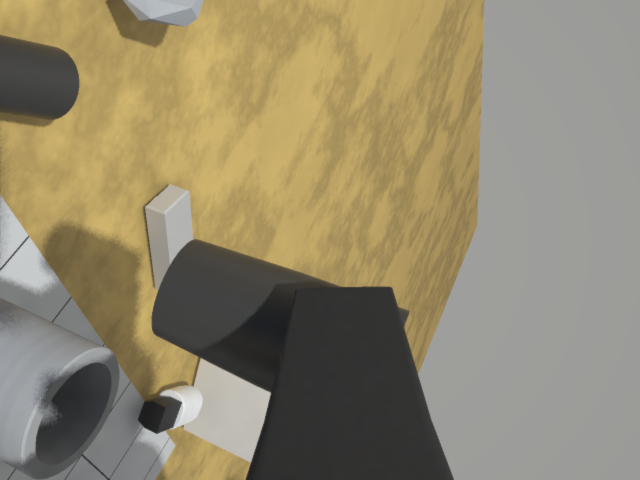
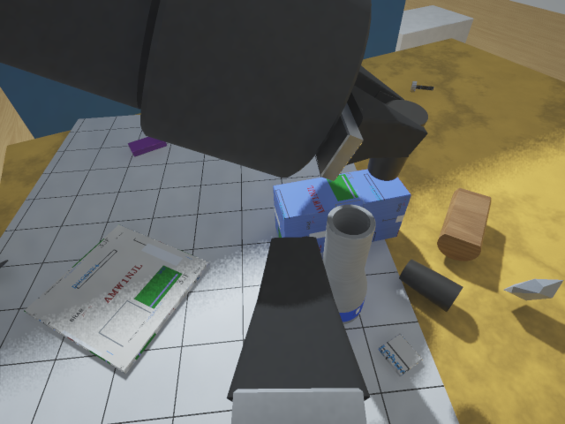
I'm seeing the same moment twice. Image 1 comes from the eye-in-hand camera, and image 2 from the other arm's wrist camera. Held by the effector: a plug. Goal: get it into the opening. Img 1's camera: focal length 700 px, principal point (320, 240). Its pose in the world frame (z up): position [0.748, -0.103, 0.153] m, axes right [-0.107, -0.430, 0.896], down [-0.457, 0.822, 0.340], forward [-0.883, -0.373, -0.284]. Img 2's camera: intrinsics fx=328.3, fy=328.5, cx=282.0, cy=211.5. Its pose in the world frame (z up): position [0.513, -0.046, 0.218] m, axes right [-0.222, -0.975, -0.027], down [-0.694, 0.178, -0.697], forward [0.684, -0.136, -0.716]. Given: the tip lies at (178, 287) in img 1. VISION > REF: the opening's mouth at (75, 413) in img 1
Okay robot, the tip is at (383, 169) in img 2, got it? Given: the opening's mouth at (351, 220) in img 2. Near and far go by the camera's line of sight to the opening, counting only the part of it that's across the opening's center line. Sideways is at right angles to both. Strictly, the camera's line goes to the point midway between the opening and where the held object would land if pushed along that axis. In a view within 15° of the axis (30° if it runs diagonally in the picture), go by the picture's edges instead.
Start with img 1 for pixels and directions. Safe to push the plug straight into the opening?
Not yet. Swing the plug's tail end 6.7 degrees nearer to the camera, pivoting on its tip. Shift the plug 27 mm toward the bottom of the picture and 17 mm further from the camera. Then push it straight in.
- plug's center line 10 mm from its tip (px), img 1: (232, 309)
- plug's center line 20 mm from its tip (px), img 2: (394, 141)
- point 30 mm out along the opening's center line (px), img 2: (359, 178)
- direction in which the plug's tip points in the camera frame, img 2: [-0.04, 0.62, 0.78]
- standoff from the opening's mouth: 15 mm
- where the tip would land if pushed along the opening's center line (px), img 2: (378, 189)
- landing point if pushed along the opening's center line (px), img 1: (107, 257)

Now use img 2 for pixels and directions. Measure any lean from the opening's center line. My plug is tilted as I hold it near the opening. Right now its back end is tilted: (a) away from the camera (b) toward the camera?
b

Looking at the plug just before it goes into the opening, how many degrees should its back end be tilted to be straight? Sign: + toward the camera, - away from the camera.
-4.2°
